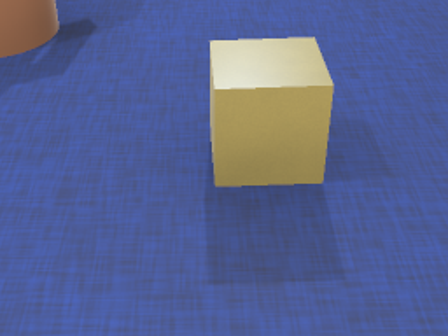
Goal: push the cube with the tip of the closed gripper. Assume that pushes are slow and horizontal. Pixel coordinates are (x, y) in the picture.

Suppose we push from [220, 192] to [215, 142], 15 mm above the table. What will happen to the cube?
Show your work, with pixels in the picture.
In the picture, it goes mostly up.
The center of mass is at [265, 110]. Projected to the push's height, it's at [264, 119].
The push's line passes left of the center of mass.
Pushing up, left of the center of mass, turns it clockwise.
Answer: It slides, and turns clockwise by about 20° (seen from above).
